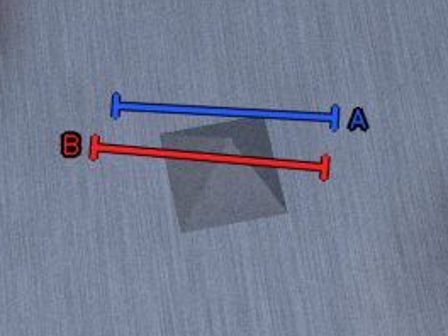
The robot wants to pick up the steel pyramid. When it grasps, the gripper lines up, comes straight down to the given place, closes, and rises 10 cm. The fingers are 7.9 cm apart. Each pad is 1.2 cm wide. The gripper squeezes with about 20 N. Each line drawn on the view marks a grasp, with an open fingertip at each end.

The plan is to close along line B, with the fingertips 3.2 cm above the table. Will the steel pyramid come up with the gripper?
No
